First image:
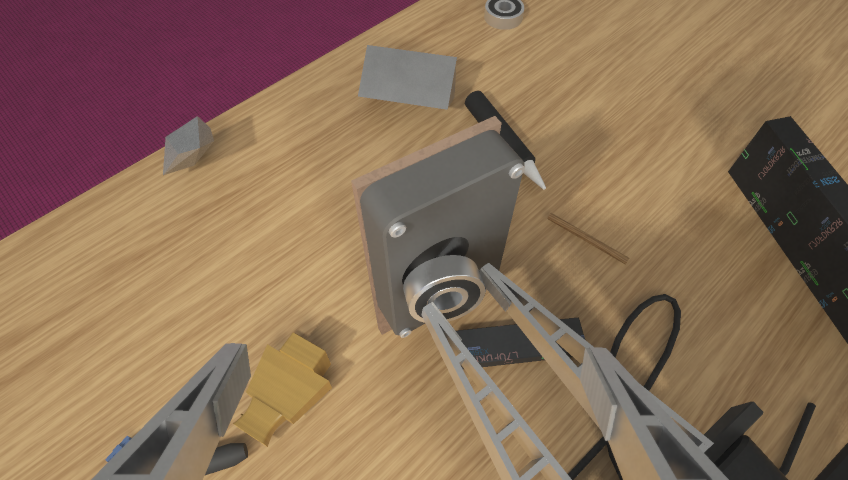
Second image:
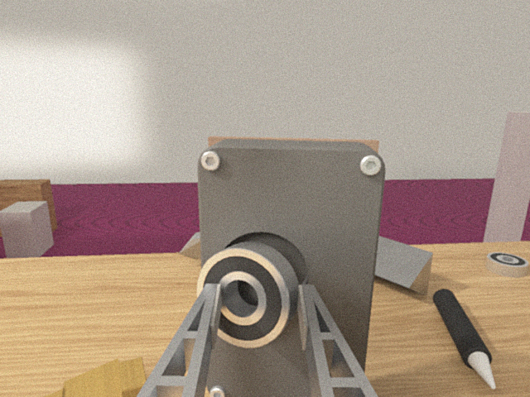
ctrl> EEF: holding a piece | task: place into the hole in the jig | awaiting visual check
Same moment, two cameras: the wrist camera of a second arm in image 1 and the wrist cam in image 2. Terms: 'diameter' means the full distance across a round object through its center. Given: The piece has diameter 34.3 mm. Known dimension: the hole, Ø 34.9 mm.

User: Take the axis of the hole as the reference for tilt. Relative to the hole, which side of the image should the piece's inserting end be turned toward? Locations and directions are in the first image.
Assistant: Left

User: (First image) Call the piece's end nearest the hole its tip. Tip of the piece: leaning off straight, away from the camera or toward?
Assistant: Away

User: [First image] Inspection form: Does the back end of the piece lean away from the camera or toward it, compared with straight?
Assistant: The back end leans 13° toward the camera.

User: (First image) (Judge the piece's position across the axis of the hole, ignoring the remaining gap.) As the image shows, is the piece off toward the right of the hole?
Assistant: No

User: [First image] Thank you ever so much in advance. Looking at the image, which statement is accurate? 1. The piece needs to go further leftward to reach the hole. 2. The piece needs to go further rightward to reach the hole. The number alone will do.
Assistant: 2

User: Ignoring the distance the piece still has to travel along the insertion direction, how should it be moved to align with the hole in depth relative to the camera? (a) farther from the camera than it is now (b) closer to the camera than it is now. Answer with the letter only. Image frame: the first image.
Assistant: b
